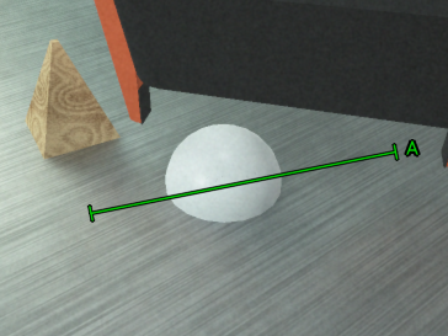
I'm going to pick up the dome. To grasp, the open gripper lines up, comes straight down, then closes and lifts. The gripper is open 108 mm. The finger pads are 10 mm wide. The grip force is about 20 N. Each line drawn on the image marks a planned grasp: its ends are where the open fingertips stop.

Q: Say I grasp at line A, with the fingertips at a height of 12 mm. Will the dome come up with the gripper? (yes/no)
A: no
